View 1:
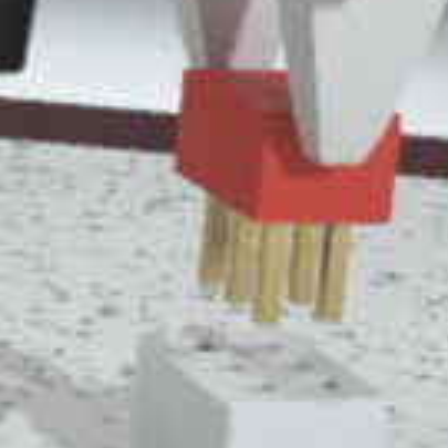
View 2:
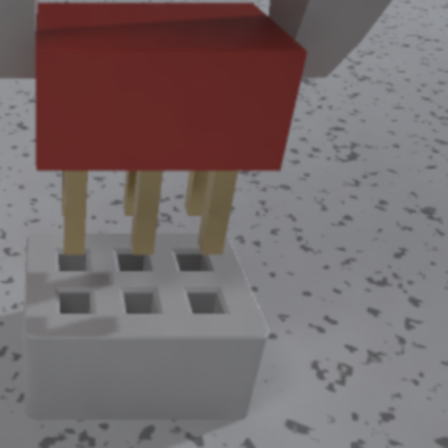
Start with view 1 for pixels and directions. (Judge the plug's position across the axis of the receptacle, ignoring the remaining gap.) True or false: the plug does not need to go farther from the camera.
True

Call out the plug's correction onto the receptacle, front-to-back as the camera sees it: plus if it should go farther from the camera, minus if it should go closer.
-0.9 mm

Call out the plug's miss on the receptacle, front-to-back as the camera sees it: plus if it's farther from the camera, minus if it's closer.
+0.9 mm
